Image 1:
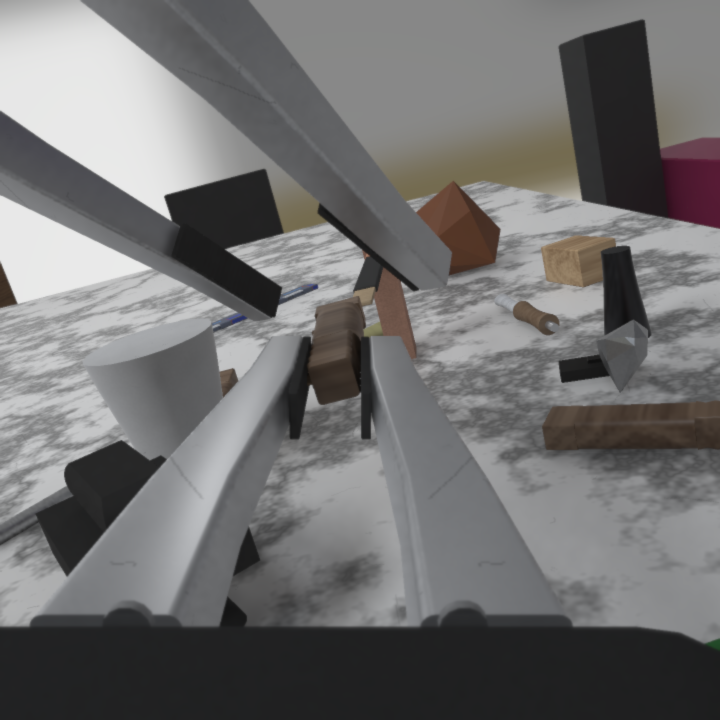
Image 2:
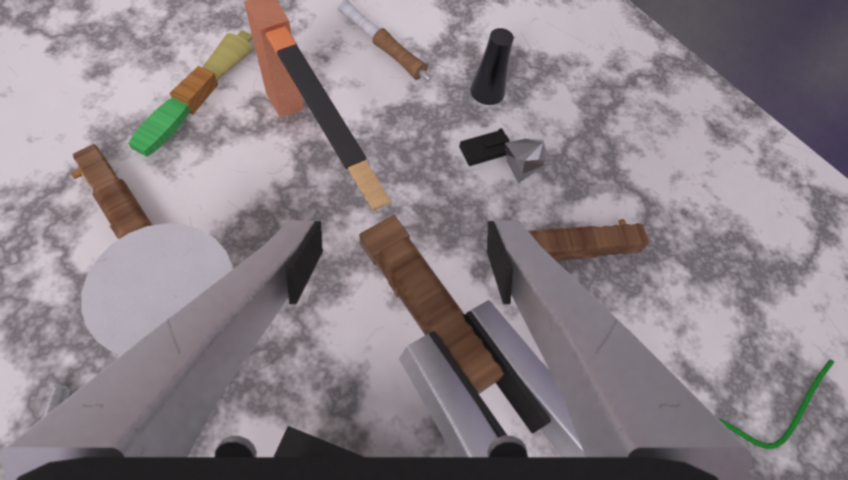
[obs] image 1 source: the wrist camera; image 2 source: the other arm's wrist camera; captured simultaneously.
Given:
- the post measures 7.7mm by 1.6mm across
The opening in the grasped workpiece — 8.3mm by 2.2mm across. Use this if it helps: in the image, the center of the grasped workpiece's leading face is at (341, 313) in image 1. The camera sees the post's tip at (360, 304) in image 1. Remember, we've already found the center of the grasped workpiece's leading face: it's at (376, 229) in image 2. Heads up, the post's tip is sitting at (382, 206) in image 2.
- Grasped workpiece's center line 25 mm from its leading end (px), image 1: (338, 334)
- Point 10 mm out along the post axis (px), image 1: (358, 312)
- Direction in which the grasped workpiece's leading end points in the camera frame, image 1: [0.00, -0.31, 0.95]
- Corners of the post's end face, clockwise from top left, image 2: (372, 209), (391, 201), (391, 203), (372, 211)
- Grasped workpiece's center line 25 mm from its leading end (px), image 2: (415, 283)
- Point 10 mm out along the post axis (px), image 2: (395, 227)
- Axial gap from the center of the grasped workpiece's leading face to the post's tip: 8 mm
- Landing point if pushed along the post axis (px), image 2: (367, 212)
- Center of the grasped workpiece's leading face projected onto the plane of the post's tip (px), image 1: (343, 307)
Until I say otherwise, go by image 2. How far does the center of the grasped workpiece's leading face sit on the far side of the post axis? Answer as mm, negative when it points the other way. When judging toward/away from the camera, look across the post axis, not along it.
-2
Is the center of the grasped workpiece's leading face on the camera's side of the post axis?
Yes
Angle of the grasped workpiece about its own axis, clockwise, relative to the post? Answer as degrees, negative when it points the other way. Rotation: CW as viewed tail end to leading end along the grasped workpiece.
-1
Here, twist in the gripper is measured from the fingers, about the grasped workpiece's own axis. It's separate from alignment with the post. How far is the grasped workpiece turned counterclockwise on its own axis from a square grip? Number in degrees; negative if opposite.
15
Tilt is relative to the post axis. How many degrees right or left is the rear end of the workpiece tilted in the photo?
4° right.
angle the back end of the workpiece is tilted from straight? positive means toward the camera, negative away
-2°
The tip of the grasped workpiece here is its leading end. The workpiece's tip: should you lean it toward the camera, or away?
away
